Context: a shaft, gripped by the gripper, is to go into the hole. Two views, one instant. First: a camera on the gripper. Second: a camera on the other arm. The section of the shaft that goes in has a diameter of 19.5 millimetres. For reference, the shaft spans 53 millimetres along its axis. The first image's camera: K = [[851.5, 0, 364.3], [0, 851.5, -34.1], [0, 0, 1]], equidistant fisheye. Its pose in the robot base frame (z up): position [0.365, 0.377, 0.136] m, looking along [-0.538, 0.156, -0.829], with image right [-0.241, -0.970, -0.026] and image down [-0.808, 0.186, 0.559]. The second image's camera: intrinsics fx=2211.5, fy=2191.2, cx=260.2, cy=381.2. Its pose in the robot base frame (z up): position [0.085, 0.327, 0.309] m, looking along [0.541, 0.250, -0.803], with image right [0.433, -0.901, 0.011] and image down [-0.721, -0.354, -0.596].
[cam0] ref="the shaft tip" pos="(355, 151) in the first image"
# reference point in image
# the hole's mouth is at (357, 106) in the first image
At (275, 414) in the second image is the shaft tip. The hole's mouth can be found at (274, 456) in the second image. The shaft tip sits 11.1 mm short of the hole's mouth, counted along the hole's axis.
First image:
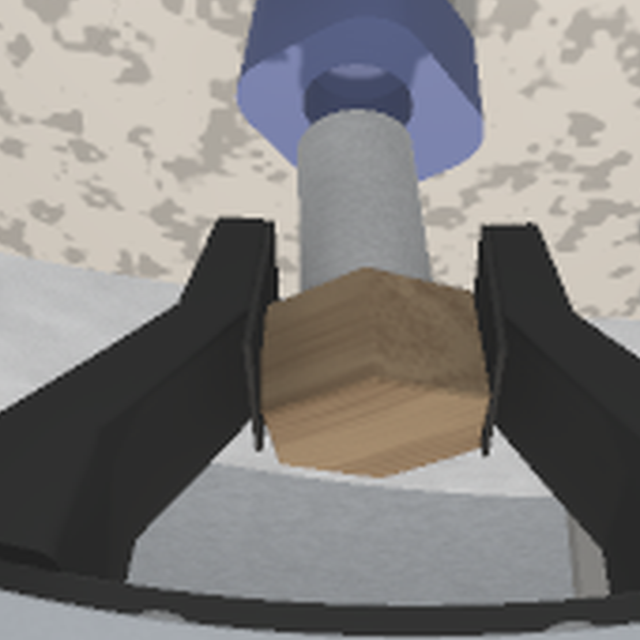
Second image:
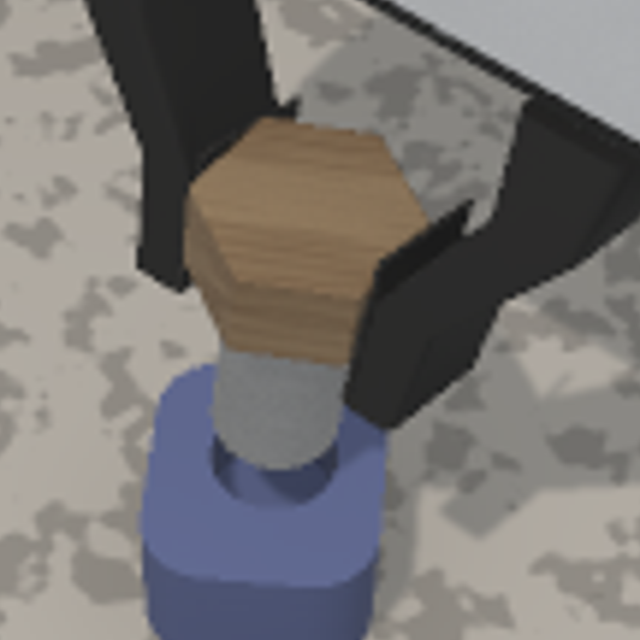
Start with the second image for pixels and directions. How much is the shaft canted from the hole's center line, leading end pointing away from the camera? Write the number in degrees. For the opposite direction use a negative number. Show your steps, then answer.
If it were straight, the shaft would be seen about 36° from end-on
It's seen about 33° from end-on
Its back end leans 36 - 33 = 3° towards the camera, so its leading end points away from the camera
So: 3
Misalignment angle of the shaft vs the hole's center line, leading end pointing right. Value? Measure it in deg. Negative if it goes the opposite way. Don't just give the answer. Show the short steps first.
Leading end at (275, 414)
50 mm back along its center line: (308, 215)
If it were straight, that would be at (281, 198)
The difference has a component of 27.4 px right
At about 7.49 px/mm, that's 27.4 / 7.49 = 3.7 mm
Its back end leans asin(3.7 / 50) = 4° that way, so its leading end points left
So: -4
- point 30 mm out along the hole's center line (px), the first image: (351, 238)
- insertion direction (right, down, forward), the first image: [0.03, -0.56, 0.83]
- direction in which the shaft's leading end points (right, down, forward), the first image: [-0.07, -0.56, 0.83]
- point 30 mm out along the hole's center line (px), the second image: (277, 339)
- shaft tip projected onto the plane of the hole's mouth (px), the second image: (274, 455)
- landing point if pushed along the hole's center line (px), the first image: (357, 106)
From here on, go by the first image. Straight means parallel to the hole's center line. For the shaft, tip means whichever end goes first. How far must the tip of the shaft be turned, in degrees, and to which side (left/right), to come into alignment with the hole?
5 degrees, right
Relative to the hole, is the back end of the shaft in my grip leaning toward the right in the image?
Yes
